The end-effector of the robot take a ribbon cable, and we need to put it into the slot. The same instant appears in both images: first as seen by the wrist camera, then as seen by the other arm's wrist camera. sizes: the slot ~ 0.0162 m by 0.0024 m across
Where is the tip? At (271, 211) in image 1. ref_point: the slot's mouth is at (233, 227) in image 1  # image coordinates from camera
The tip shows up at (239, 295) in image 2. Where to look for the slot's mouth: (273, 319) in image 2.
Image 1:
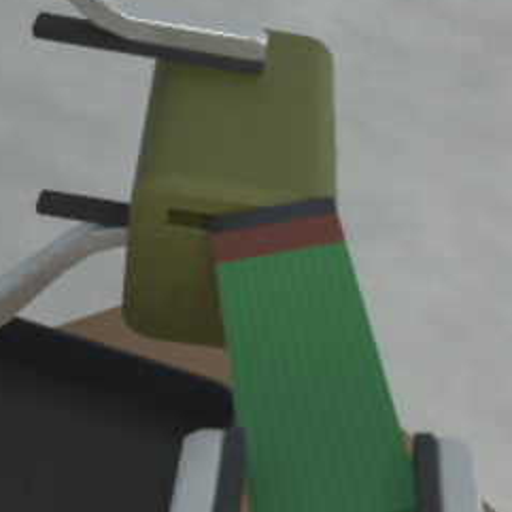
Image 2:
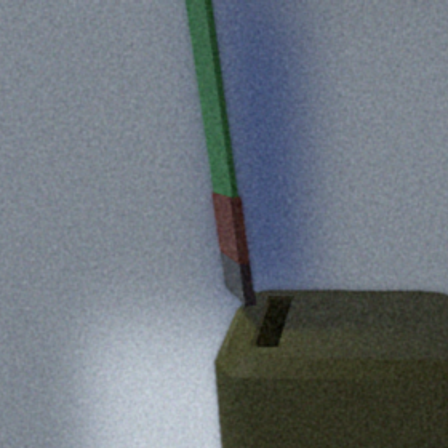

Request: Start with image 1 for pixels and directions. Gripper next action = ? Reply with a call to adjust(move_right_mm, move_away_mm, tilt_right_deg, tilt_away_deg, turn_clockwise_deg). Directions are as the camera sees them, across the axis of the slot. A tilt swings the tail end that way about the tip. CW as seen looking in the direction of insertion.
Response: adjust(-4.5, 3.6, -7, 5, 17)

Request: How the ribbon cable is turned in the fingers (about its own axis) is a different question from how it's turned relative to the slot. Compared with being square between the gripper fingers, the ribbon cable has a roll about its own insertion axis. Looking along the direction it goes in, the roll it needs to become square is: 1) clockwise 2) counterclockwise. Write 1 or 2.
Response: 1

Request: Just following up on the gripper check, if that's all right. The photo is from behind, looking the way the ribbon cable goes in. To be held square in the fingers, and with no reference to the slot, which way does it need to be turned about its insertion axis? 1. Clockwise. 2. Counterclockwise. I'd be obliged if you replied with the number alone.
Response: 1
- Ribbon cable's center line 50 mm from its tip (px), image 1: (331, 491)
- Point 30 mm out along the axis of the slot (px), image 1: (220, 393)
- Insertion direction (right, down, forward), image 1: [0.00, -0.73, 0.68]
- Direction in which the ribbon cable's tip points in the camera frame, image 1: [-0.13, -0.67, 0.73]
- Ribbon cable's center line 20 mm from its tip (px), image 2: (209, 82)
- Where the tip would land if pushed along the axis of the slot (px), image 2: (240, 307)
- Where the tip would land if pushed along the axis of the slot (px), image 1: (271, 205)

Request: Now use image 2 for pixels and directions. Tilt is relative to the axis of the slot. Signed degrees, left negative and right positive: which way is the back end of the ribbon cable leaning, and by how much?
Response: -5°

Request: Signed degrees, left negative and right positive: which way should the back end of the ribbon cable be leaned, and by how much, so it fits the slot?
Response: +5°

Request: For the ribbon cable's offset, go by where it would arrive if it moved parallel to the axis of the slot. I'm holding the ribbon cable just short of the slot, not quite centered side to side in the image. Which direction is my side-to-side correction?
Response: Rightward.
